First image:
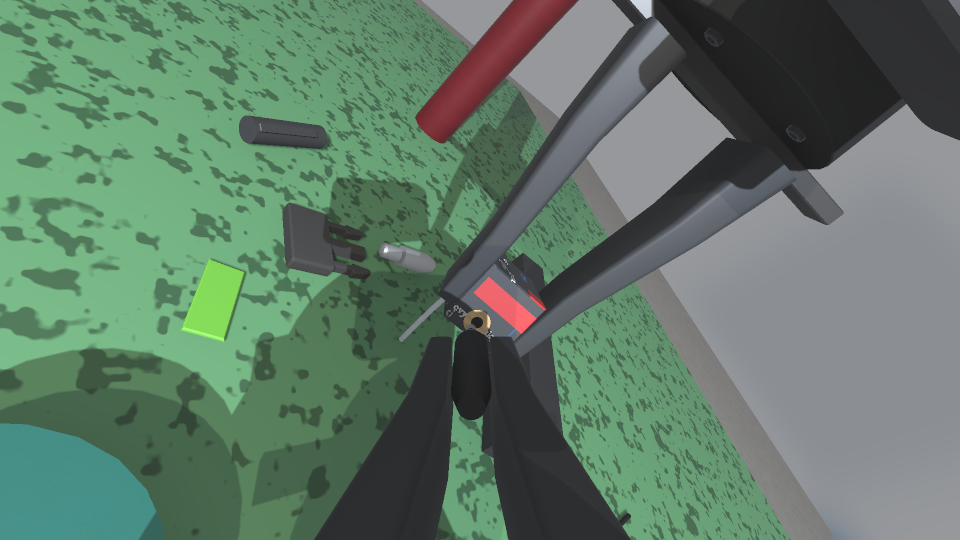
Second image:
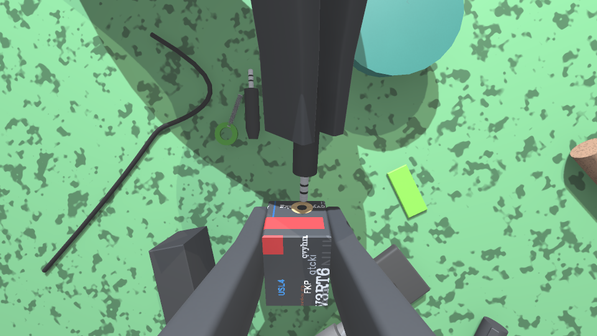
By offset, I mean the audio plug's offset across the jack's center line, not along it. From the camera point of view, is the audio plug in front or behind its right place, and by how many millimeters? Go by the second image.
Behind, 2 mm
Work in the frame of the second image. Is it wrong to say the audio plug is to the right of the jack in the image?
No
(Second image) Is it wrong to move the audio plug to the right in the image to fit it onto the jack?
Yes
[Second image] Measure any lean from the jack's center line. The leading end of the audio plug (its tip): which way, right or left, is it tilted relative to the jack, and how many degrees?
Left, 2°
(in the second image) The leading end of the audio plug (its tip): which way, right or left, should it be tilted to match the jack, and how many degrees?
Right, 2°
